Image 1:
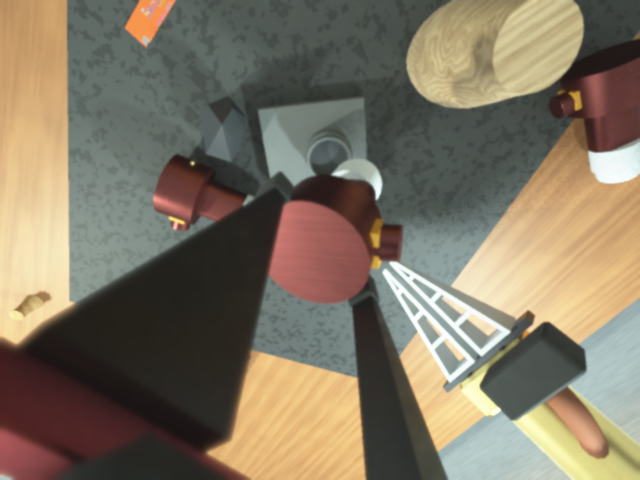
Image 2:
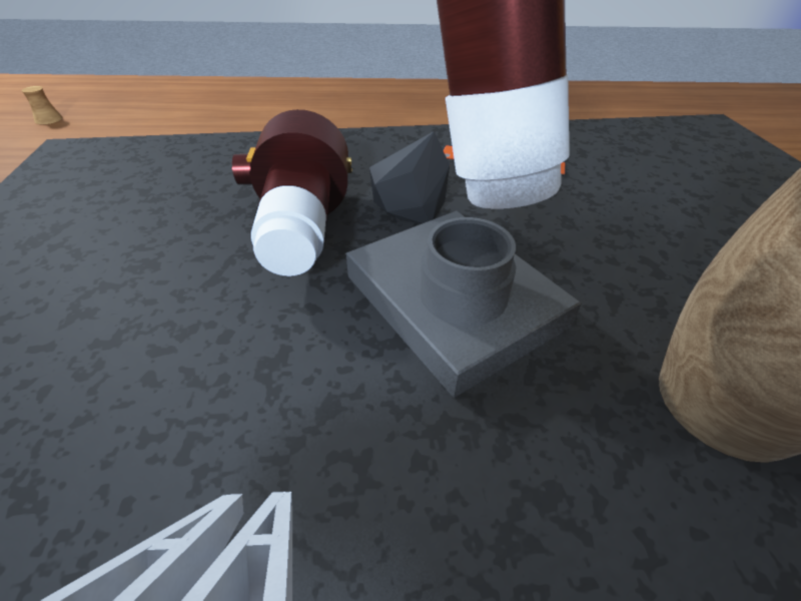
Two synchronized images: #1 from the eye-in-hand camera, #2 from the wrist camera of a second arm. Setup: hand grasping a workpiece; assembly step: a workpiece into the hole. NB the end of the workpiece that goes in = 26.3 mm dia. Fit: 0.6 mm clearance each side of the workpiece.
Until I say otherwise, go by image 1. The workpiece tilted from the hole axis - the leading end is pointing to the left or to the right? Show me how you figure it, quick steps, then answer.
Leading end at [360, 178]
50 mm back along its center line: [338, 212]
If it were straight, that would be at [371, 208]
The difference has a component of 33.0 px to the left
At about 1.97 px/mm, that's 33.0 / 1.97 = 16.8 mm
Its rear end leans asin(16.8 / 50) = 20° that way, so its leading end points to the right
Final answer: Right
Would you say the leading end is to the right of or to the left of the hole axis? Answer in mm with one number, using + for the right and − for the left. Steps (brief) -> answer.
Leading end at [360, 178], hole at [329, 160]
Gap along the axis ≈ 31.8 mm
Pushed straight in, it lands at [355, 165]
Its miss has a component of 24.8 px to the right
Scale that way ≈ 1.37 px/mm
Offset = 24.8 / 1.37 = 18.1 mm
Final answer: 18.1
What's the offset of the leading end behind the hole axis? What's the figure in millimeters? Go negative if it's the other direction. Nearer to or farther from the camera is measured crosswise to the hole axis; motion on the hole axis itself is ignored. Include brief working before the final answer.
Image 1: leading end at [360, 178], hole at [329, 160]
Image 2: leading end at [513, 193], hole at [471, 241]
Let g be the gap along the axis, d the offset away from image 1's camera, and s the offset to the right in image 1
s ≈ 18.1 mm
In image 1 it looks 12.9 mm out along the axis: 0.25 g + 0.96 d - 0.15 s = 12.9
In image 2 it looks 15.5 mm out along the axis: 0.81 g - 0.48 d - 0.35 s = 15.5
Solving: g = 31.7 mm, d = 8.0 mm
Final answer: 8.0
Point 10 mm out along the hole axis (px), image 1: [329, 164]
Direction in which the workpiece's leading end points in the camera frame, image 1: [0.33, -0.52, 0.79]
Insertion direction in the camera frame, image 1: [0.01, -0.48, 0.88]
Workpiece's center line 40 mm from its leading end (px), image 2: [500, 36]
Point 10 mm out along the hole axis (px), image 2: [474, 219]
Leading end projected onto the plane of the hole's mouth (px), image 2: [495, 275]
